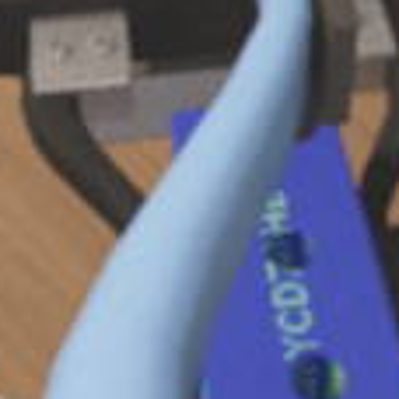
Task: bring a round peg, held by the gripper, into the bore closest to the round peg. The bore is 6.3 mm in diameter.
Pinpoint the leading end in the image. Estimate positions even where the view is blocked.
[294, 123]
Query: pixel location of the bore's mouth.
[290, 248]
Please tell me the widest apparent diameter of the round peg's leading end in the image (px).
46 px
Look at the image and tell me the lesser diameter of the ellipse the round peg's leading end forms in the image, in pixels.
37 px
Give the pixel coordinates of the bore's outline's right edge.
[313, 250]
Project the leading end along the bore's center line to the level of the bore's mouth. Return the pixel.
[287, 264]
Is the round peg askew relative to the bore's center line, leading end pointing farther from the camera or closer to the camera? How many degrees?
Can't tell exactly from this view: probably between 26.0° closer and 9.0° farther. I'd look again from closer, or from another side.
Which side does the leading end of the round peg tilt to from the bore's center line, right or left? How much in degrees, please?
Can't tell exactly from this view: probably between 19.0° left and 17.0° right. I'd look again from closer, or from another side.
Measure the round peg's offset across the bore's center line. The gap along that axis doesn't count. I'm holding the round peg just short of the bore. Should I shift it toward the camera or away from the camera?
I should shift it away from the camera.
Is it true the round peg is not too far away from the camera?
Yes
